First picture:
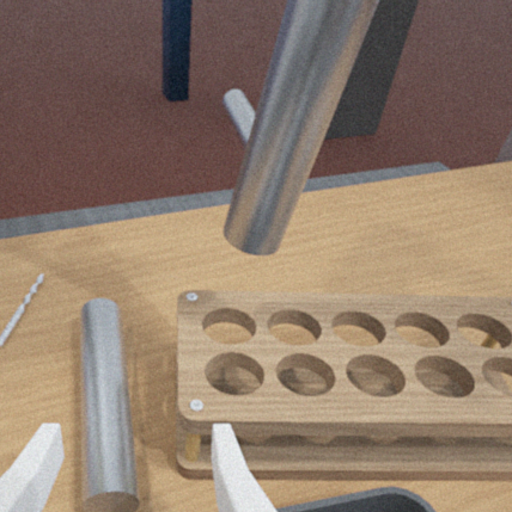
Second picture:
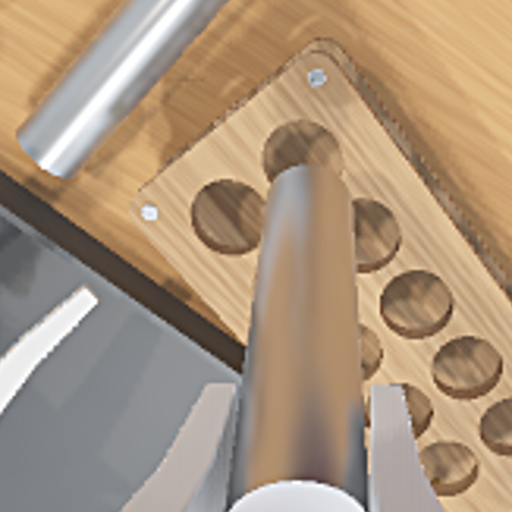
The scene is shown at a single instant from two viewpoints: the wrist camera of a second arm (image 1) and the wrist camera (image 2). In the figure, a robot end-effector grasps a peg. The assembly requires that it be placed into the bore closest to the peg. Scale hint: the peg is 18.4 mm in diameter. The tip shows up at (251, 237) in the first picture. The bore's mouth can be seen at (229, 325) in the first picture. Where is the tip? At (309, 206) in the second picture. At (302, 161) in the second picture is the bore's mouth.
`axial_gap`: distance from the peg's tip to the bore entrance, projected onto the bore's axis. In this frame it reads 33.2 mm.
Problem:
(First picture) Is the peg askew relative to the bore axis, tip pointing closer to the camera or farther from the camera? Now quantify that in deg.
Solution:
1° farther
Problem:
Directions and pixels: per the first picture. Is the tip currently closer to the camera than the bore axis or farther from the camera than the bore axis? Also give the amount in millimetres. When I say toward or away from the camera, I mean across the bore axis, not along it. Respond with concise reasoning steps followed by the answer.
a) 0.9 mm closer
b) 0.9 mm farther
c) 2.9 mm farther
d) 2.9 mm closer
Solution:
The first picture: tip at (251, 237), bore at (229, 325)
The second picture: tip at (309, 206), bore at (302, 161)
Let g be the gap along the axis, d the offset away from the first picture's camera, and s the offset to the right in the first picture
s ≈ 3.0 mm
In the first picture it looks 27.3 mm out along the axis: 0.77 g + 0.64 d - 0.01 s = 27.3
In the second picture it looks 8.2 mm out along the axis: 0.25 g - 0.71 d + 0.66 s = 8.2
Solving: g = 33.1 mm, d = 2.9 mm
=> c
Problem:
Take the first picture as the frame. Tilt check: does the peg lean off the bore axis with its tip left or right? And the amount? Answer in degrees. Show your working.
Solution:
Tip at (251, 237)
50 mm back along its center line: (318, 40)
If it were straight, that would be at (284, 31)
The difference has a component of 35.1 px right
At about 4.48 px/mm, that's 35.1 / 4.48 = 7.8 mm
Its back end leans asin(7.8 / 50) = 9° that way, so its tip points left
=> 9° left
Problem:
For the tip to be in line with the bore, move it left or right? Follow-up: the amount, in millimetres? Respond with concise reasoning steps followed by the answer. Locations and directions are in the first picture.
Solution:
Tip at (251, 237), bore at (229, 325)
Gap along the axis ≈ 33.2 mm
Pushed straight in, it lands at (238, 321)
Its miss has a component of 8.3 px right
Scale that way ≈ 2.77 px/mm
Offset = 8.3 / 2.77 = 3.0 mm
=> 3.0 mm left
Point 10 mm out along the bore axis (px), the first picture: (232, 302)
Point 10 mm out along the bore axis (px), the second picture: (299, 172)
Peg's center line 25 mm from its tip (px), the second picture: (307, 263)
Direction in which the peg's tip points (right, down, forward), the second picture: [-0.07, -0.60, 0.79]
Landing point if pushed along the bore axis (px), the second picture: (318, 167)
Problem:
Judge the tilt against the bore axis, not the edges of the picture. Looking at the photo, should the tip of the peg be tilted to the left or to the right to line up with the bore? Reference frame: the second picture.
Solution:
To the right.
